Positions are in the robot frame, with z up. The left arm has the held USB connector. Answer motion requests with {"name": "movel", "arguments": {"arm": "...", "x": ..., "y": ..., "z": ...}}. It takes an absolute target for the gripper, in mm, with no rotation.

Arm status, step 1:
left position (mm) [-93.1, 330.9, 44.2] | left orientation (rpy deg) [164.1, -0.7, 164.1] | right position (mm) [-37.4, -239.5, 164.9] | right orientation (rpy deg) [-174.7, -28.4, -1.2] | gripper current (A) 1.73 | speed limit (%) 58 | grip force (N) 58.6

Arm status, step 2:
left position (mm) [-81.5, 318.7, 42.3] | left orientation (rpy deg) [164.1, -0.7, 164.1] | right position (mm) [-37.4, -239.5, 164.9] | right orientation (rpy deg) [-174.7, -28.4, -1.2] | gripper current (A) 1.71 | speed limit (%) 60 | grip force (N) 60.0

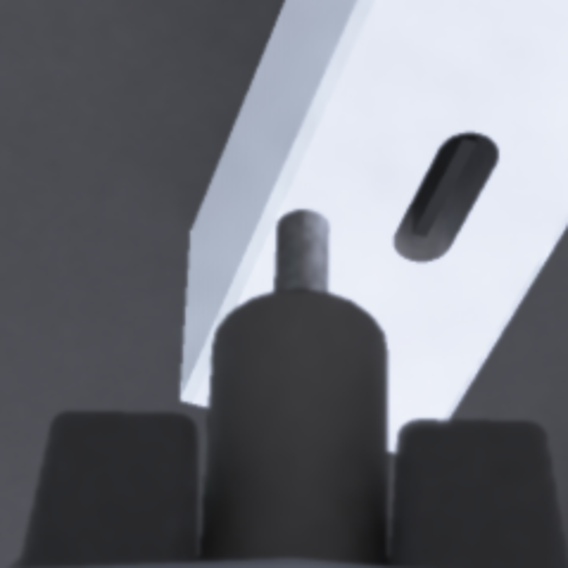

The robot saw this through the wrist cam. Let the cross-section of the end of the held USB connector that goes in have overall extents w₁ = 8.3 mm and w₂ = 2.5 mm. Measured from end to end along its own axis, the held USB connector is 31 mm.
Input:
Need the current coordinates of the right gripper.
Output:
[-37.4, -239.5, 164.9]

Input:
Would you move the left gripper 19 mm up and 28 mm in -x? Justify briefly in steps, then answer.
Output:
Now at [-81.5, 318.7, 42.3]
Move by [-28.0, 0.0, 19.0]
x: -81.5 - 28.0 = -109.5
y: 318.7 + 0.0 = 318.7
z: 42.3 + 19.0 = 61.3
So: {"name": "movel", "arguments": {"arm": "left", "x": -109.5, "y": 318.7, "z": 61.3}}

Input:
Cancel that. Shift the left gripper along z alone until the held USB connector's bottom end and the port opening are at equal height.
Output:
{"name": "movel", "arguments": {"arm": "left", "x": -81.5, "y": 318.7, "z": 34.6}}
